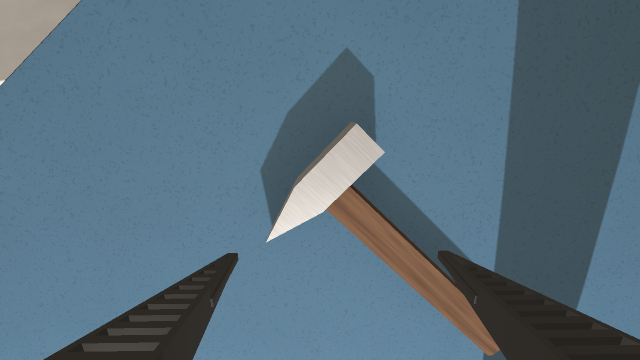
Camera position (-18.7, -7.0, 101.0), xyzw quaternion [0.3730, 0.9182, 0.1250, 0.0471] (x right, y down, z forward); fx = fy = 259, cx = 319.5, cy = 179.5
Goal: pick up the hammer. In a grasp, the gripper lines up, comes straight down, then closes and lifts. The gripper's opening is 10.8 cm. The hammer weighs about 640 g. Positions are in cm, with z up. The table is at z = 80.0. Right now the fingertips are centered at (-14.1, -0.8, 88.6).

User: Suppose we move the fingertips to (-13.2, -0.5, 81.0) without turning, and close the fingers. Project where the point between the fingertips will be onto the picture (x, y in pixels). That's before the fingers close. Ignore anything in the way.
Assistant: (325, 214)

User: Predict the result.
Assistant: It slips out of the fingers as they lift.

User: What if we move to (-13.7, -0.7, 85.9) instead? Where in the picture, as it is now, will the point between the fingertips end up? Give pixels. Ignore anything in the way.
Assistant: (331, 238)

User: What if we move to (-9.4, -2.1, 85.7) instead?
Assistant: (271, 262)
